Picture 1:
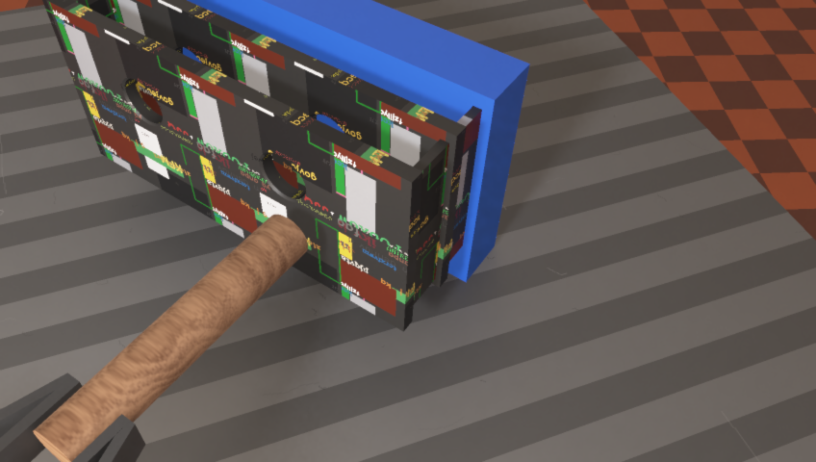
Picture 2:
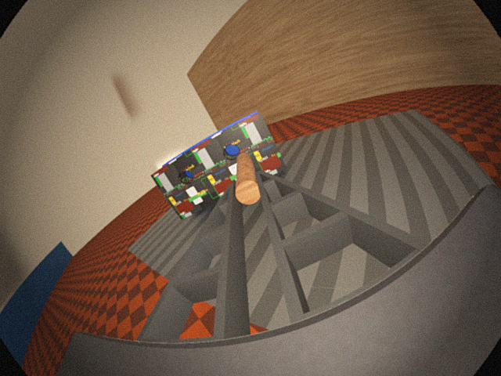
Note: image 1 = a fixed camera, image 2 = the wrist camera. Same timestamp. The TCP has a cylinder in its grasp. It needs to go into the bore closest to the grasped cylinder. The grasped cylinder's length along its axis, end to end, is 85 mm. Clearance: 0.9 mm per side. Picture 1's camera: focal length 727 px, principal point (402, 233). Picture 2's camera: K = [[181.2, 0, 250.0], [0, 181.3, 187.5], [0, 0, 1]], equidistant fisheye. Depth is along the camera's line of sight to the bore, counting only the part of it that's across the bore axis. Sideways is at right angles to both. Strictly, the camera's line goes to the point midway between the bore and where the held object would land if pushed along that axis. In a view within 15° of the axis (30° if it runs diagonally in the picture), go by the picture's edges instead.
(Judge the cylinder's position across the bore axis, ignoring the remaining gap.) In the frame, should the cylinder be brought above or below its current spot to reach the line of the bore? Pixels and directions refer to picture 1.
Above

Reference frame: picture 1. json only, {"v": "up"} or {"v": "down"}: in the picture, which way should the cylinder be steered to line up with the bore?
{"v": "up"}

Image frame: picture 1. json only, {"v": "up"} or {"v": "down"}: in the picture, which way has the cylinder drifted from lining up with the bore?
{"v": "down"}
